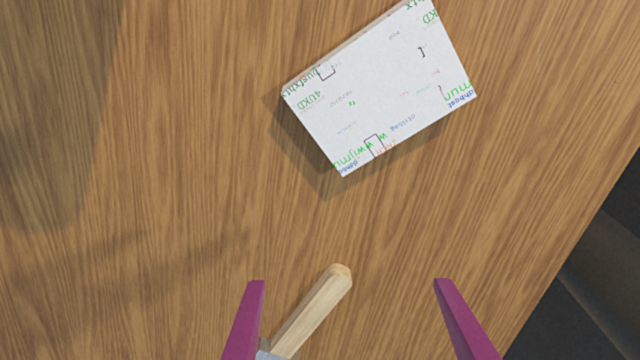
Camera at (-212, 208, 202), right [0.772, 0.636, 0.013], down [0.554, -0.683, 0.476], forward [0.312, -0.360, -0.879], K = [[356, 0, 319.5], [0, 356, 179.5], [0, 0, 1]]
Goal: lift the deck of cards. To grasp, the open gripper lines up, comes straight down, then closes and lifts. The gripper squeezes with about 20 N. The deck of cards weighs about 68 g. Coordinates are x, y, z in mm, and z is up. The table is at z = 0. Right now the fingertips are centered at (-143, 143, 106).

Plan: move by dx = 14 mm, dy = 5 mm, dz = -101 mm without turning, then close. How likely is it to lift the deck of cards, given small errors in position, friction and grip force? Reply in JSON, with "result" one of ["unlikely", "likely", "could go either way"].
{"result": "unlikely"}

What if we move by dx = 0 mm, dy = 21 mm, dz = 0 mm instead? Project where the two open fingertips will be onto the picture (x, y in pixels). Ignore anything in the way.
(301, 247) and (480, 245)

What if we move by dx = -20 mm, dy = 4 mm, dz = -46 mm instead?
(245, 184) and (379, 183)

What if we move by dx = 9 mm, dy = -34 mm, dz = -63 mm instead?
(256, 244) and (366, 243)

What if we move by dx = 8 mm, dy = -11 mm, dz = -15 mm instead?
(269, 281) and (415, 279)

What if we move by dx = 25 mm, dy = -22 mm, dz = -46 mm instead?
(290, 265) and (407, 263)

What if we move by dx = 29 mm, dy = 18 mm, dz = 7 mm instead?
(360, 306) and (532, 304)

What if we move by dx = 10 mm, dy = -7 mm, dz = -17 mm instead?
(278, 275) and (424, 273)

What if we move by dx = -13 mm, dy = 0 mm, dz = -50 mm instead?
(254, 194) and (384, 192)
